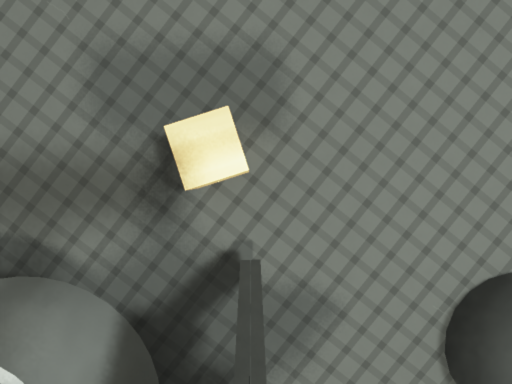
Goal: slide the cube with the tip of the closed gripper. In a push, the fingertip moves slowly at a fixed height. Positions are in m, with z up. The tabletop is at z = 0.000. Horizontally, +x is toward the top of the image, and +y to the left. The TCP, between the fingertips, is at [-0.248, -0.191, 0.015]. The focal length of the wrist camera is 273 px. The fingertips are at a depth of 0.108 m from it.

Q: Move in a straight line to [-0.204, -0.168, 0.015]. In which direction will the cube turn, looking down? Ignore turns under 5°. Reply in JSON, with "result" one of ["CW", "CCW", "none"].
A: {"result": "CW"}

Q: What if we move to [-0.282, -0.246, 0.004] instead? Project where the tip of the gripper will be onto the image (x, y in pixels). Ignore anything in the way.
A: [372, 341]

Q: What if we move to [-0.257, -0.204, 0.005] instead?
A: [279, 285]

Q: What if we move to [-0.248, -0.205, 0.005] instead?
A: [282, 264]

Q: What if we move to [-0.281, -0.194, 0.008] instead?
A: [256, 345]
